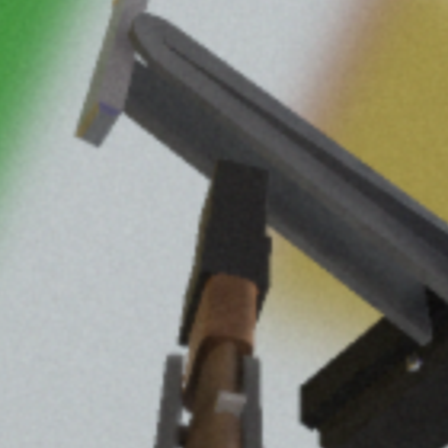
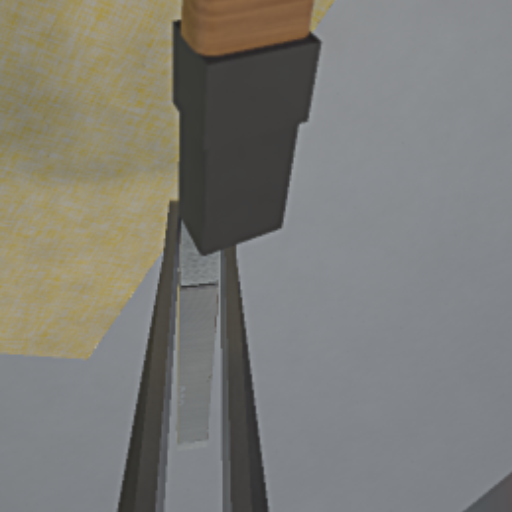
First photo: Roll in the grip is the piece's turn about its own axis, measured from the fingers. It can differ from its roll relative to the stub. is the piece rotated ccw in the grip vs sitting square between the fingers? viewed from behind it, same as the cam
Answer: no
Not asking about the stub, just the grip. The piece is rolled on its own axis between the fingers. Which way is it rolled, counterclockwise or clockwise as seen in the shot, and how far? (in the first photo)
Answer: Clockwise, 12°
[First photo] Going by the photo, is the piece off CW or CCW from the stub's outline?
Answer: It's off 17° CCW.
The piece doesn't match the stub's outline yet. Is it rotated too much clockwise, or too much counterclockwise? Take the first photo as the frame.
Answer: It's rotated too much counterclockwise.
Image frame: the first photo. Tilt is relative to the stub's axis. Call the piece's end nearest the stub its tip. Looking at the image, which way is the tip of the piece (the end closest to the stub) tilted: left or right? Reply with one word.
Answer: right
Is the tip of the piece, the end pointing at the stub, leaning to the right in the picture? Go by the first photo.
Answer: Yes
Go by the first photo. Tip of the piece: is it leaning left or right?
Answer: Right.
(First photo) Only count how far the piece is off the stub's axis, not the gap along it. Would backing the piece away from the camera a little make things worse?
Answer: Yes
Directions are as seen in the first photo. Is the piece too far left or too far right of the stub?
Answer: right
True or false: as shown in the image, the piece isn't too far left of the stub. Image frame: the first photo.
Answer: True
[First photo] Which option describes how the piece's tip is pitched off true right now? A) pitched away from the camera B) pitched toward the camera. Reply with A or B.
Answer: A
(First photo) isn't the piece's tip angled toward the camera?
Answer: no
